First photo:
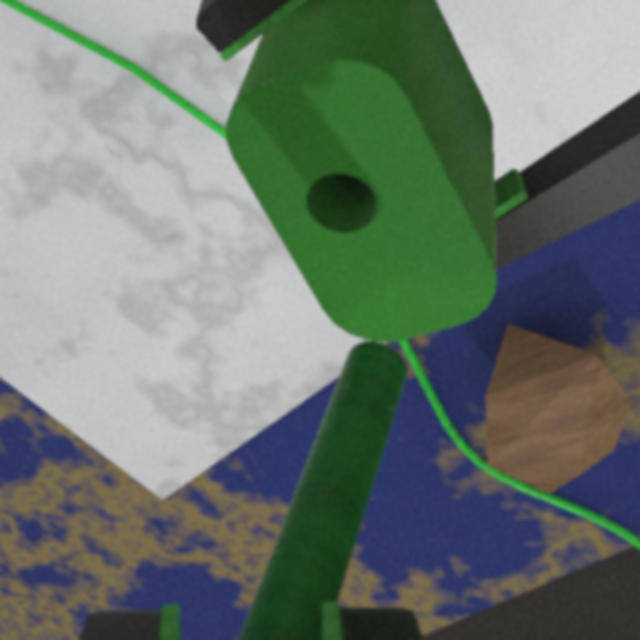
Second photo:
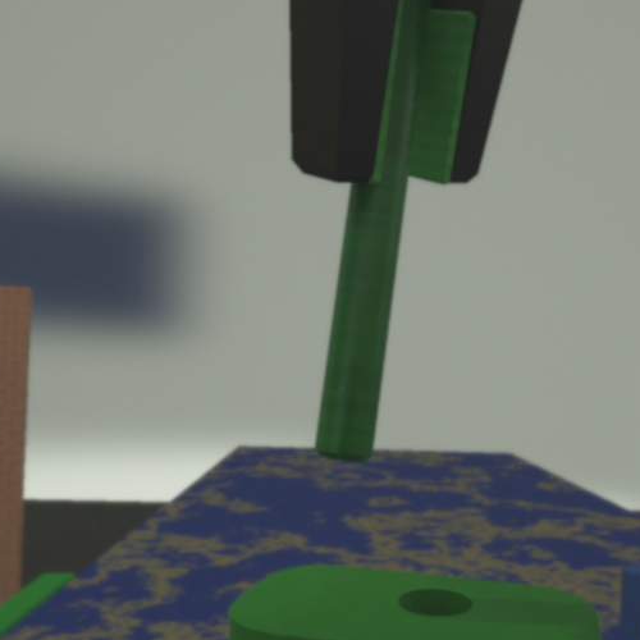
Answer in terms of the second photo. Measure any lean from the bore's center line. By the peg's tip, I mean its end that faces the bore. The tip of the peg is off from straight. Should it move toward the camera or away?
away
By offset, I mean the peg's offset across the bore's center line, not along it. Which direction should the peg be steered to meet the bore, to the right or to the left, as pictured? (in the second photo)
It should be steered to the right.
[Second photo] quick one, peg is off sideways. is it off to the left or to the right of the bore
to the left
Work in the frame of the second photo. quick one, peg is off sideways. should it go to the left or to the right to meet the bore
to the right
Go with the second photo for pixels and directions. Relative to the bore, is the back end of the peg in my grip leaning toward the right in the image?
Yes
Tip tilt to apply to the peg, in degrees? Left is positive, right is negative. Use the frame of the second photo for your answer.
-5°
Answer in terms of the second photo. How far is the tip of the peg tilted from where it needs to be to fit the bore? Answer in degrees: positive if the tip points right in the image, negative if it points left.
-5°
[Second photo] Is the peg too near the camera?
No
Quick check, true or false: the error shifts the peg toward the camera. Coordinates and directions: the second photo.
False
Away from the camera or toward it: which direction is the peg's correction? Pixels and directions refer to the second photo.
Toward the camera.
